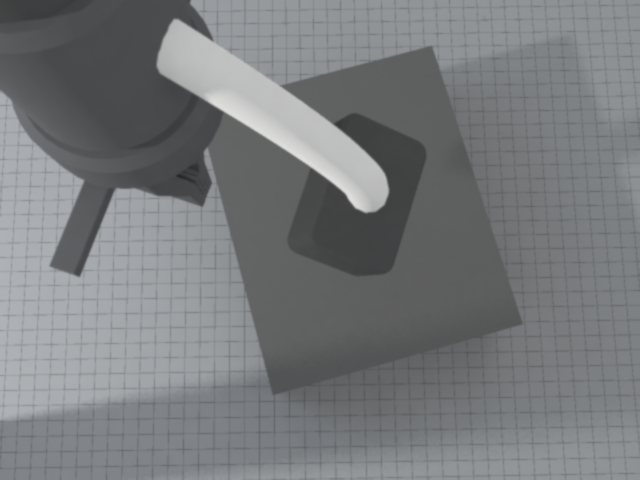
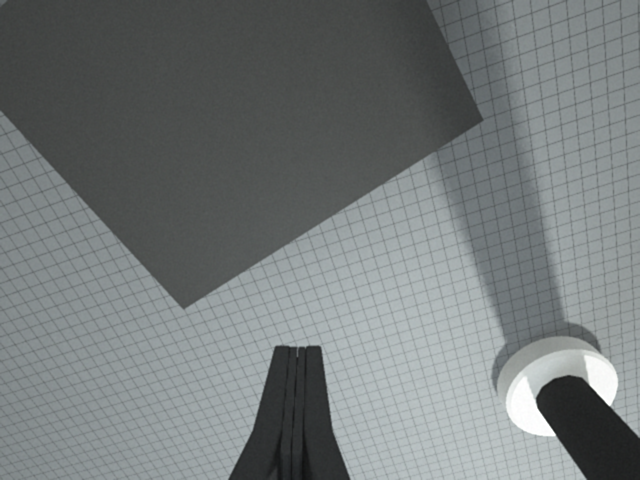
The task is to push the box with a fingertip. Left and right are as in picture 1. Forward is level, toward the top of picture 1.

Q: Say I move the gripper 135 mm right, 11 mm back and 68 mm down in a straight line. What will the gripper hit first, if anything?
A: Nothing
